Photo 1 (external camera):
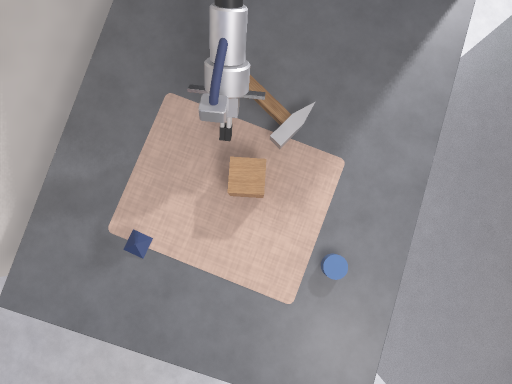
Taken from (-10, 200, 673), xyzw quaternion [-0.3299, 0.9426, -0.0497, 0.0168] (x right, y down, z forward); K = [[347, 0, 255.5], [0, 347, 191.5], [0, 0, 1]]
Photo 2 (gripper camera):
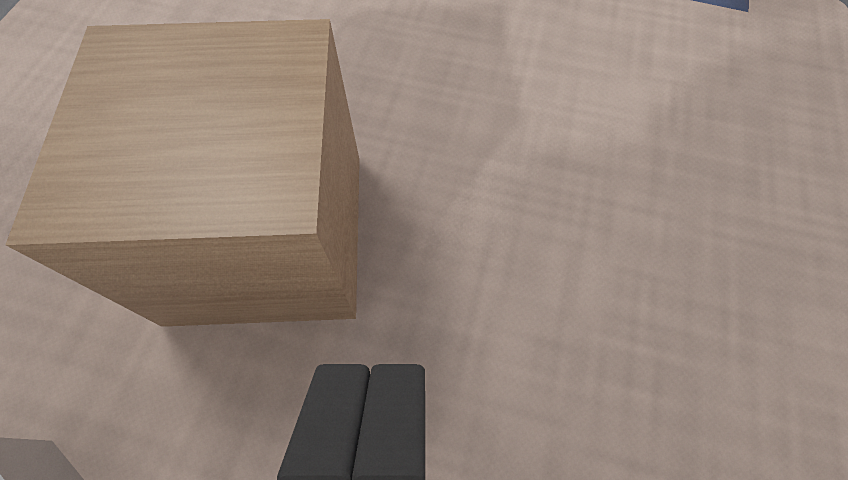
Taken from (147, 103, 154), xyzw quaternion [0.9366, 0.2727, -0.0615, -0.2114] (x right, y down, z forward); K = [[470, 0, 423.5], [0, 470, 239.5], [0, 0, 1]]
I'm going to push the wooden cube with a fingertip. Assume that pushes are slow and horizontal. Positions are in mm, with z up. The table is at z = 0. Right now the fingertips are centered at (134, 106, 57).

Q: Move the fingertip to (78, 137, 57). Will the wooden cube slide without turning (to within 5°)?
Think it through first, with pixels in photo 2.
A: The push goes from (372, 411) to (258, 167).
In photo 2, it goes mostly up.
The center of mass is at (236, 188). Projected to the push's height, it's at (202, 137).
The push's line passes right of the center of mass.
Pushing up, right of the center of mass, turns it counterclockwise.
Answer: No

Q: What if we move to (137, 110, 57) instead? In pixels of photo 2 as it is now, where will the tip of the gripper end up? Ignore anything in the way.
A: (398, 401)

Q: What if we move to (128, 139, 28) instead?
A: (433, 304)

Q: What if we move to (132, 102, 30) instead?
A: (368, 432)

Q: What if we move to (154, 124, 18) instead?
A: (485, 410)

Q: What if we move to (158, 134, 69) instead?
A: (566, 339)

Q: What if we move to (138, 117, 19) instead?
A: (423, 396)

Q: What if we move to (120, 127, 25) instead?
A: (386, 327)
